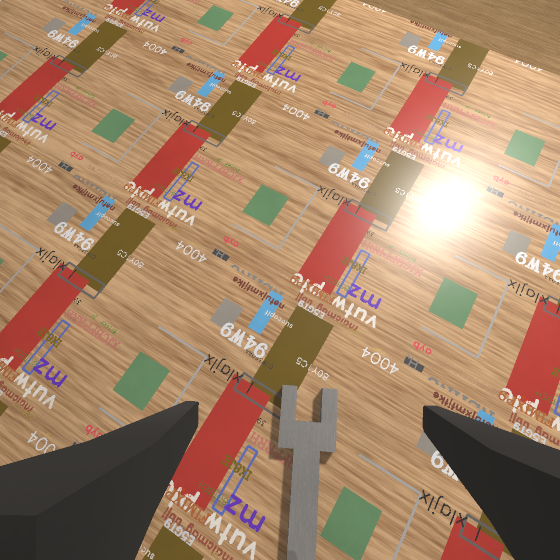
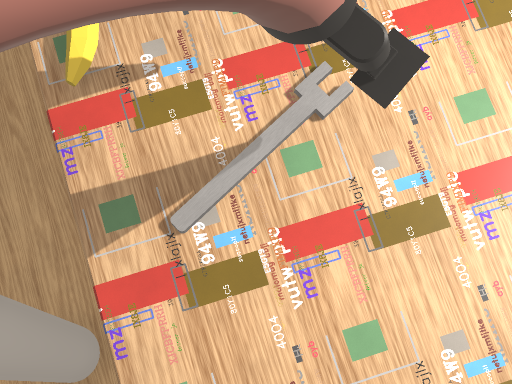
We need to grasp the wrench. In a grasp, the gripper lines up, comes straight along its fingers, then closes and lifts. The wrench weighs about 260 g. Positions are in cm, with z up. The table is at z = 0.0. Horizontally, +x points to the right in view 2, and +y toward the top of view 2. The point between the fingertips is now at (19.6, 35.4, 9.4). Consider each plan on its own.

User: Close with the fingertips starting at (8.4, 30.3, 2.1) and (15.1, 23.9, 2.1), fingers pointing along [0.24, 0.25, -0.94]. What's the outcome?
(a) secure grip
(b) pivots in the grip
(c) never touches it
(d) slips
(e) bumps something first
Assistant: c

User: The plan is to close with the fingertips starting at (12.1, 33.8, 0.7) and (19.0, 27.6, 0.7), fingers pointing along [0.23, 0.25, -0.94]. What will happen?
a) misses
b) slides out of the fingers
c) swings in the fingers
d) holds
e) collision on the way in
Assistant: d

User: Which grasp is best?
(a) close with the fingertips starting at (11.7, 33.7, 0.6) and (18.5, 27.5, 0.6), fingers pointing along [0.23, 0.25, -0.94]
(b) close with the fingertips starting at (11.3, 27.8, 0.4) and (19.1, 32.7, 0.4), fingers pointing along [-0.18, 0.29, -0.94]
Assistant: (a)

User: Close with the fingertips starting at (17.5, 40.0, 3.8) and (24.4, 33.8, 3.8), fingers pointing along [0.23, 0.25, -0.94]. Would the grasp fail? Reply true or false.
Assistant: true

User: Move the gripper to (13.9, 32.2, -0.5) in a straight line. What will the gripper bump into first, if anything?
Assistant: The table

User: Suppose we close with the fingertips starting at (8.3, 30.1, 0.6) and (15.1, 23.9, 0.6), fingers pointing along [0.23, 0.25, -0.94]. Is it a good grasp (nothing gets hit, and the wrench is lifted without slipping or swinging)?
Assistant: Yes.

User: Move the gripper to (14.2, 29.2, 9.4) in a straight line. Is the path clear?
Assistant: Yes

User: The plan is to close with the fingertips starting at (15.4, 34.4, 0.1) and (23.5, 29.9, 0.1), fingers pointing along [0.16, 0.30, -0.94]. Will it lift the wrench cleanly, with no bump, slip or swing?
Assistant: No.

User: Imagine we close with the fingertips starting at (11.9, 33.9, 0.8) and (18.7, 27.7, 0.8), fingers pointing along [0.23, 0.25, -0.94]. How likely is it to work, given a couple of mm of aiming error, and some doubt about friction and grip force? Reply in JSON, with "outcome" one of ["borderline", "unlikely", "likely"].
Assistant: {"outcome": "borderline"}
